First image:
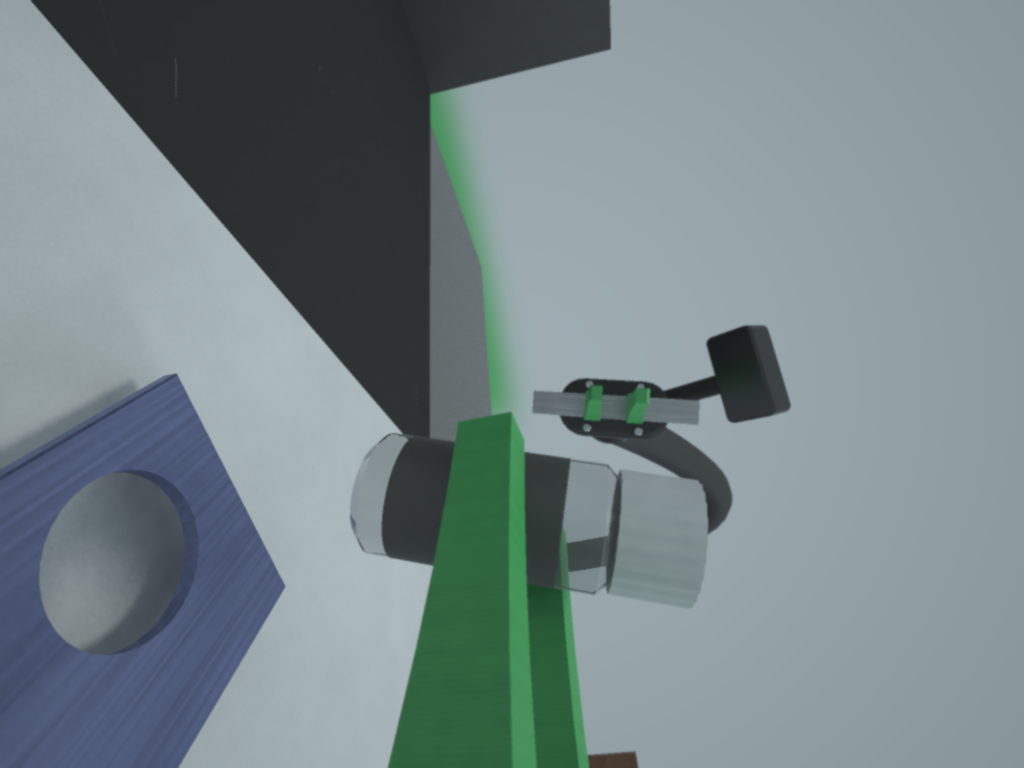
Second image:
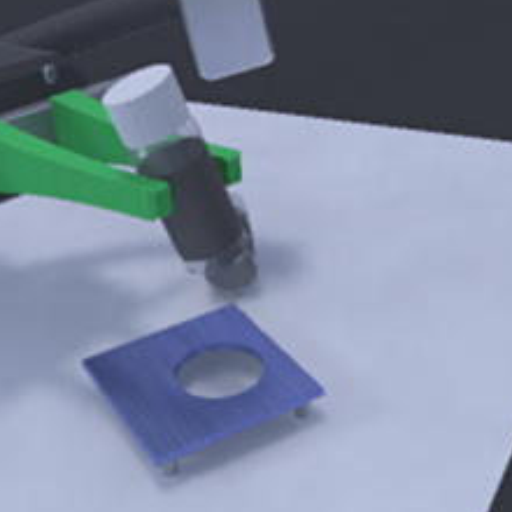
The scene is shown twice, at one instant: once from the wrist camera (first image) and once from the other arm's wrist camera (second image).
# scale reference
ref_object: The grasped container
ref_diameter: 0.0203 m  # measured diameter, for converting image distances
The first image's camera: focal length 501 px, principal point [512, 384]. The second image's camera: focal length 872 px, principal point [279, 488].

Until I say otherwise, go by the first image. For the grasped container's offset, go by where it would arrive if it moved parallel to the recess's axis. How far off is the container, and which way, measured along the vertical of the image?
5 mm toward the top
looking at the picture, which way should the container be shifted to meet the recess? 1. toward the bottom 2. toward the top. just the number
1
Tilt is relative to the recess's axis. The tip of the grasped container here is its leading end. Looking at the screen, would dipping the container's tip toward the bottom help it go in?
Yes
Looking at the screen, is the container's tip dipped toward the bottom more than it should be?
No
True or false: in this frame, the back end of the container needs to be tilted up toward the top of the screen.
True
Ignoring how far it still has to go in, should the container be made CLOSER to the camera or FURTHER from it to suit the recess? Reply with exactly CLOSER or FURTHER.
CLOSER
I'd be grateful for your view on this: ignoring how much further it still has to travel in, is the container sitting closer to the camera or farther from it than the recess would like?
farther
